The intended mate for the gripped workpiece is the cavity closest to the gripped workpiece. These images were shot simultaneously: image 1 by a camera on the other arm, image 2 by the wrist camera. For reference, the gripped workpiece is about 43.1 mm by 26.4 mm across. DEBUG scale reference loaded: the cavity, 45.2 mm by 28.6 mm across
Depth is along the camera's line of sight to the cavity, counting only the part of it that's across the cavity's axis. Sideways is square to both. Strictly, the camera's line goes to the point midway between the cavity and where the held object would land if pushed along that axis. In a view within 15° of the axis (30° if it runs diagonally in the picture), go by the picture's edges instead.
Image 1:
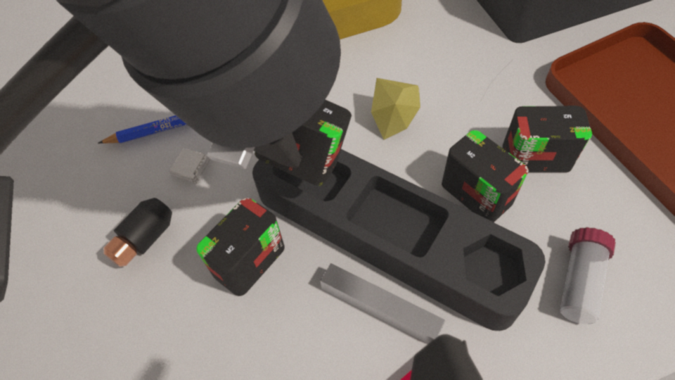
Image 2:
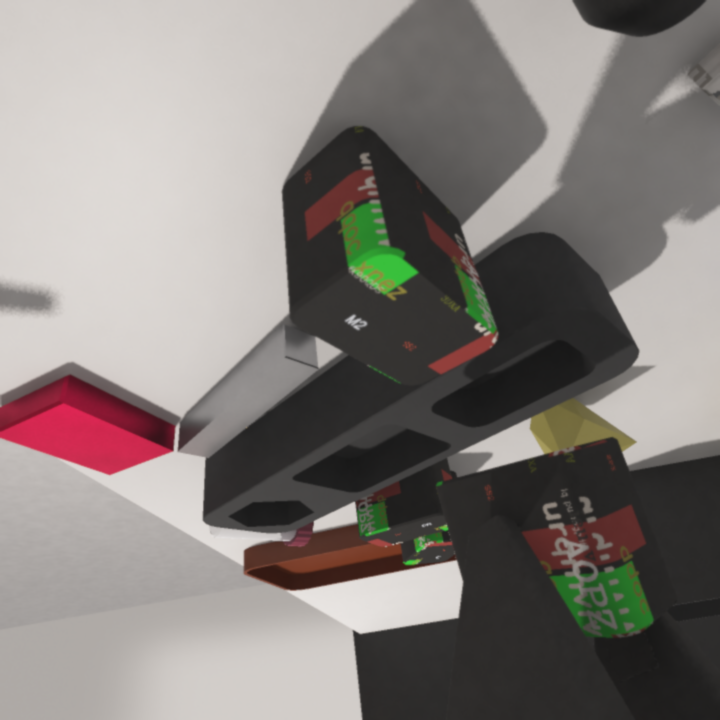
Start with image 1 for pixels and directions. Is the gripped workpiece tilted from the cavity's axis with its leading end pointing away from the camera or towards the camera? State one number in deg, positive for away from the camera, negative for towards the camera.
-7.9
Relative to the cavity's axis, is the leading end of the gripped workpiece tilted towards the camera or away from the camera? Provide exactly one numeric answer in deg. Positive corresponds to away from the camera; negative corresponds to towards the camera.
-7.9
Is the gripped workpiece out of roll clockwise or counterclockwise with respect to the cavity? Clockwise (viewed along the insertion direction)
Counterclockwise
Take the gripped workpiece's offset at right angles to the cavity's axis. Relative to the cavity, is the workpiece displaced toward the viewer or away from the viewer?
Toward the viewer
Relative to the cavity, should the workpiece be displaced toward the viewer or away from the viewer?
Away from the viewer
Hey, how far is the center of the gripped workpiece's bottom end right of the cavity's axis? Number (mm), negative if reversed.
-7.7
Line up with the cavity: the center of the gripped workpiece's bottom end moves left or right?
Right
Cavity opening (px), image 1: x=311, y=171
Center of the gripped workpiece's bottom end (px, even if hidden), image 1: x=296, y=158
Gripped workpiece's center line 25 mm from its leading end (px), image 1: x=303, y=125
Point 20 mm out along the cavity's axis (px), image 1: x=308, y=152
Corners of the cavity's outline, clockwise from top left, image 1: x=294, y=140, x=355, y=169, x=329, y=204, x=268, y=172
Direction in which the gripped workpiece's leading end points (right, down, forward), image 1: [-0.23, 0.66, 0.72]
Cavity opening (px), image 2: x=510, y=389
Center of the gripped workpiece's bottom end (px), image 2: x=520, y=460
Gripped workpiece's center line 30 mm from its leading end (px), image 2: x=560, y=583
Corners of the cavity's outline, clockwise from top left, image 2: x=422, y=409, x=556, y=334, x=603, y=368, x=476, y=430
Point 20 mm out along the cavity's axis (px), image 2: x=531, y=450
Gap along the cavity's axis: 25.4 mm
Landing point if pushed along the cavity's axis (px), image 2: x=493, y=377
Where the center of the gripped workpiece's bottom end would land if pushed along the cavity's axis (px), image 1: x=300, y=183
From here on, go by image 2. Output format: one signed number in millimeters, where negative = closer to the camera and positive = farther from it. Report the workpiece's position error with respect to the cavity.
-9.9
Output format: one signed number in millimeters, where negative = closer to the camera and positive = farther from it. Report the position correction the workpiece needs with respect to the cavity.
9.9
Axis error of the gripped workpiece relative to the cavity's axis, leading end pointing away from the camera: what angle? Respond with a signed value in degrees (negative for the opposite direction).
-19.2
